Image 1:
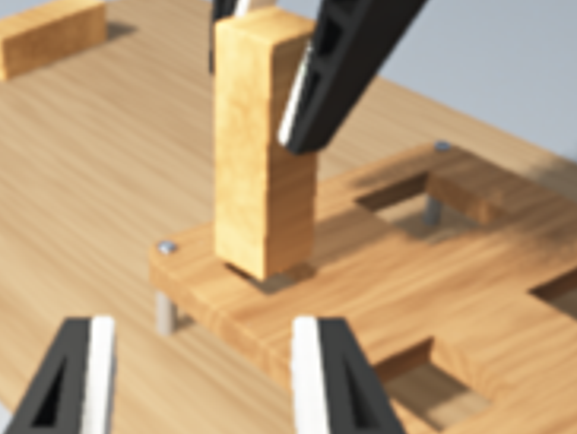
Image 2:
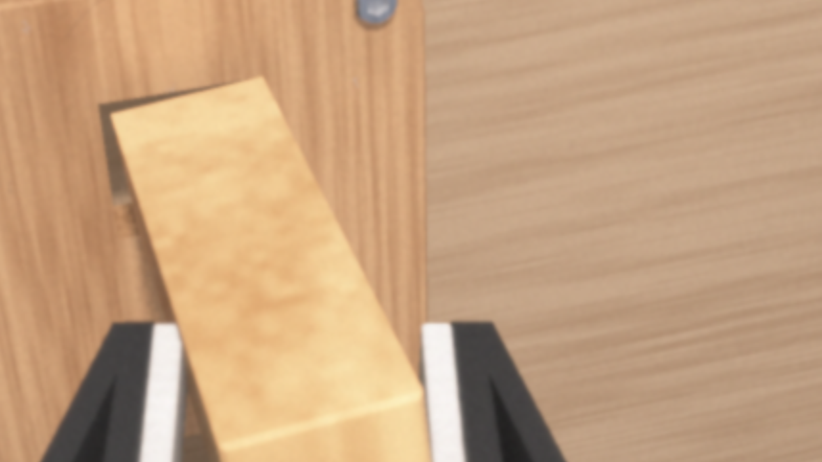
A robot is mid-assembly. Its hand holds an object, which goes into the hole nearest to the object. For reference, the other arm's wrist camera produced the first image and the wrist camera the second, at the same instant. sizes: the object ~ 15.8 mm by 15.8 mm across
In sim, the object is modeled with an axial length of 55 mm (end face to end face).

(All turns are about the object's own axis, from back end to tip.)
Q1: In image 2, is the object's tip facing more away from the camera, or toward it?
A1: away
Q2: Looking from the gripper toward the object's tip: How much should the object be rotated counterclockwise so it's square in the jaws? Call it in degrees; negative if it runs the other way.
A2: -8
